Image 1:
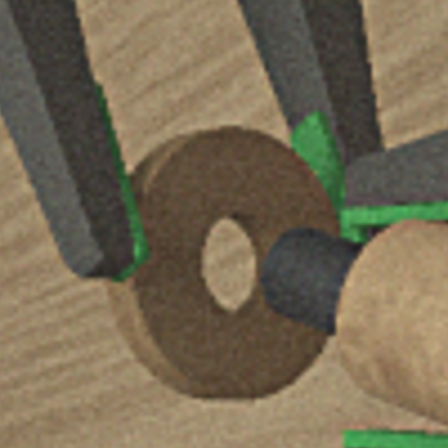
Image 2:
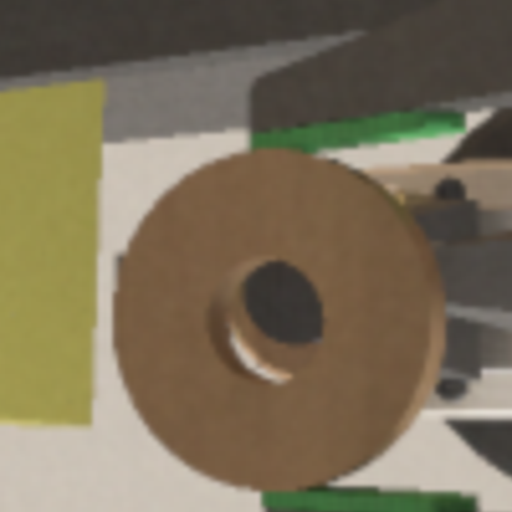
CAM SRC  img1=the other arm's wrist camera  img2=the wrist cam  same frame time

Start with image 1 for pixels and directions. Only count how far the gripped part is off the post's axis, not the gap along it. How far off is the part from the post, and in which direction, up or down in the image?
1 mm down

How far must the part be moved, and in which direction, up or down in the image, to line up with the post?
1 mm up

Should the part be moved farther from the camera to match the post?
Yes

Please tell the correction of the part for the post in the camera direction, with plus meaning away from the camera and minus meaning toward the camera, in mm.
+2 mm

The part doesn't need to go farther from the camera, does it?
Yes, it does.

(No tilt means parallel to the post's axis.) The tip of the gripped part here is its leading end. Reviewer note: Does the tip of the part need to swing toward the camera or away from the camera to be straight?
The tip needs to swing 4° away from the camera.

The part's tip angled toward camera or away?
toward

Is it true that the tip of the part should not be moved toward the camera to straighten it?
Yes

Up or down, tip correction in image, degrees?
Down 15°
